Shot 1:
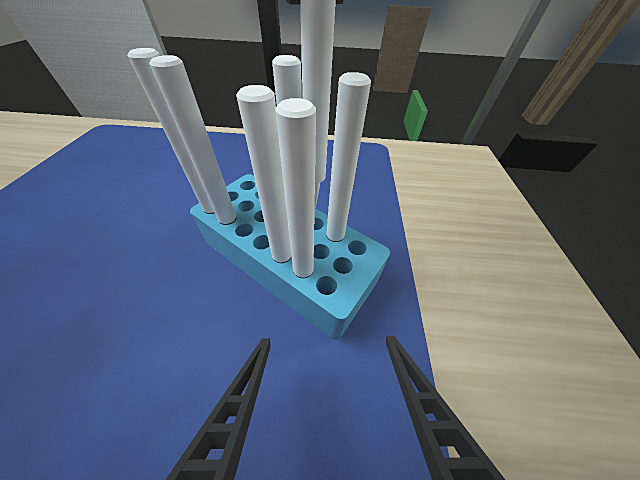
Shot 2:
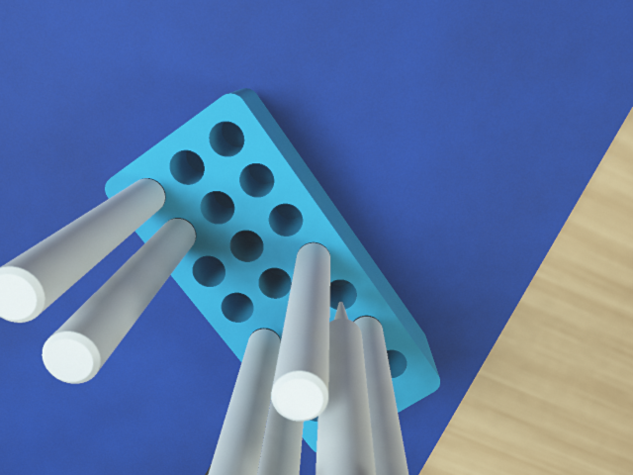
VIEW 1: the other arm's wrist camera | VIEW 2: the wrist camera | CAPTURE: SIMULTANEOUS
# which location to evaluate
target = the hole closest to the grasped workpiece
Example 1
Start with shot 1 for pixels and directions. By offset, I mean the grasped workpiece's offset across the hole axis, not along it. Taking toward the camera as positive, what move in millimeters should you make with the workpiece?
1.7 mm
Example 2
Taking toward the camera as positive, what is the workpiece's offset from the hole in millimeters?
-1.7 mm
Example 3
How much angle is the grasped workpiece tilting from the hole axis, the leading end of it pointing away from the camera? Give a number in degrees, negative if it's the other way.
0
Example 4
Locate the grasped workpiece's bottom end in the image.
[314, 208]
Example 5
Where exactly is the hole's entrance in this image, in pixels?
[315, 223]
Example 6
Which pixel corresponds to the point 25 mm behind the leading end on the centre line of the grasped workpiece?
[315, 171]
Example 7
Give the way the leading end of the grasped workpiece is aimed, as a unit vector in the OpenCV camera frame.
[-0.03, 0.63, 0.77]
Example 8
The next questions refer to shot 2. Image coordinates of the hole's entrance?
[340, 294]
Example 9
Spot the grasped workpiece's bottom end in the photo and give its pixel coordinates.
[340, 303]
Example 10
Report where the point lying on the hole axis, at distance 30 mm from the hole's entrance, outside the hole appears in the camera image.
[341, 337]
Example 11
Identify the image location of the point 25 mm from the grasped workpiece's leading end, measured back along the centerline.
[342, 342]
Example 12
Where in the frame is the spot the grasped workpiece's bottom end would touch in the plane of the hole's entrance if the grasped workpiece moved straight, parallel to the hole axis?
[340, 289]
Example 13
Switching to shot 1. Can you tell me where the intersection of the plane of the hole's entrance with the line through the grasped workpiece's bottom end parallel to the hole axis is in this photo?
[314, 221]
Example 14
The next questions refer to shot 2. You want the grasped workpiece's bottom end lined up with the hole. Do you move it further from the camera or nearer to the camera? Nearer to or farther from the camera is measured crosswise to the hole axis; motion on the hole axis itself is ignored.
further
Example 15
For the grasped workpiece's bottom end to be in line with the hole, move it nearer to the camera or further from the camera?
further
